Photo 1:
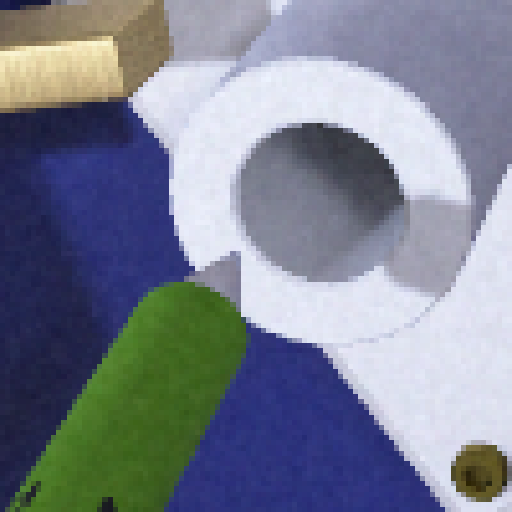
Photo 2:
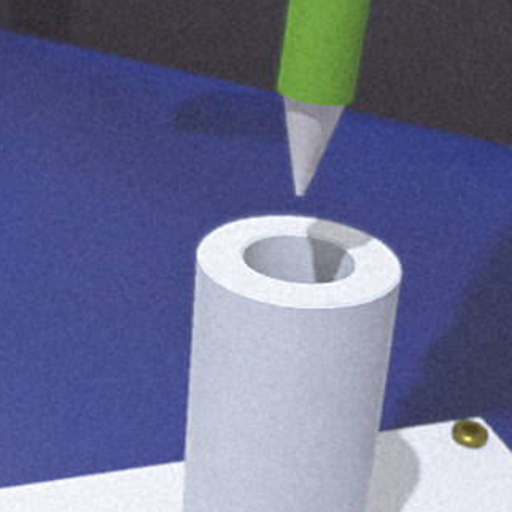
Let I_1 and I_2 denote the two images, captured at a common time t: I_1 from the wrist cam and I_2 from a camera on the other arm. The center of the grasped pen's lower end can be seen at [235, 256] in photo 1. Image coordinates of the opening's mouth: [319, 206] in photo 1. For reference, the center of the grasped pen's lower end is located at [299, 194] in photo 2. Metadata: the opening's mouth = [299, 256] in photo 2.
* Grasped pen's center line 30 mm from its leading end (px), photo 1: [122, 450]
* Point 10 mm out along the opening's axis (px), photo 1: [289, 253]
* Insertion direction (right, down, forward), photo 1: [0.12, -0.28, 0.95]
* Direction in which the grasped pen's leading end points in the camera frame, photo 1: [0.10, -0.32, 0.94]
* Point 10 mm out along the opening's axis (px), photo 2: [306, 187]
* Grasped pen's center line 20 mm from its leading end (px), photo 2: [323, 39]
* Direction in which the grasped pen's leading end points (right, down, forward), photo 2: [-0.13, 0.92, 0.37]
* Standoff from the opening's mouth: 1.1 cm
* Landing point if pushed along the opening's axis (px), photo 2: [292, 269]
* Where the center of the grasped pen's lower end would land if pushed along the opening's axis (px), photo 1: [270, 205]
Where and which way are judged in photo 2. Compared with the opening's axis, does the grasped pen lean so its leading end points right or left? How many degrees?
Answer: Left, 3 degrees
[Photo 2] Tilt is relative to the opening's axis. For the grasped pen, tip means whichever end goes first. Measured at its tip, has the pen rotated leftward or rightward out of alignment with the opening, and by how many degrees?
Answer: Leftward, 3°
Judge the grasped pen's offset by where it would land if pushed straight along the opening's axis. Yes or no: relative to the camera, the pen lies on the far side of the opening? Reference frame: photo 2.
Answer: No
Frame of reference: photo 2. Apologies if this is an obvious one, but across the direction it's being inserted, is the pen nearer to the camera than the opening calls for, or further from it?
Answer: nearer
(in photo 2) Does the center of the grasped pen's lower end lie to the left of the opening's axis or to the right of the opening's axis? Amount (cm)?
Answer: Left, 0.1 cm
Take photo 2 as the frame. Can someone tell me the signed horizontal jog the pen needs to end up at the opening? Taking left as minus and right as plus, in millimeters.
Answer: +1 mm
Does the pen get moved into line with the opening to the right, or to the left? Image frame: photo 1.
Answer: right
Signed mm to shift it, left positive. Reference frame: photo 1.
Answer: -4 mm
